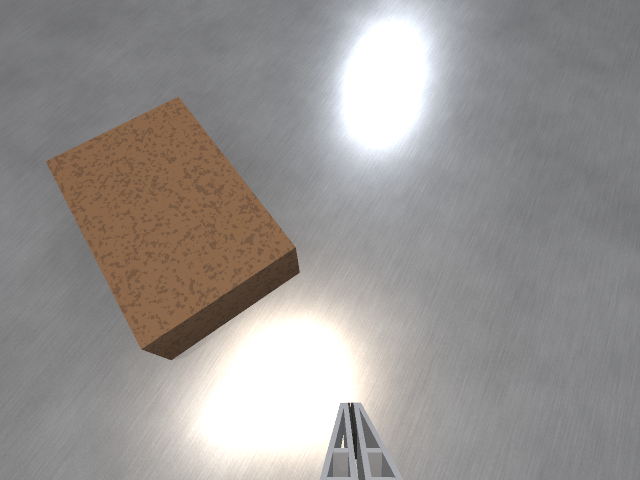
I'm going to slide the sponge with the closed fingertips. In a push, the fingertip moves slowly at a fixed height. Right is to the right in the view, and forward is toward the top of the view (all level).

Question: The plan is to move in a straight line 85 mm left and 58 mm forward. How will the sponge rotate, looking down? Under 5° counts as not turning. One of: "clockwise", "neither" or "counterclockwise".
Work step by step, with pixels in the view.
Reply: The push goes from (350, 414) to (152, 269).
In the view, it goes mostly left.
The center of mass is at (175, 218). Projected to the push's height, it's at (170, 211).
The push's line passes below the center of mass.
Pushing left, below the center of mass, turns it clockwise.
Answer: clockwise

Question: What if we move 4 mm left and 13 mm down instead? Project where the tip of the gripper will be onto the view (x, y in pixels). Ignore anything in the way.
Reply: (337, 414)
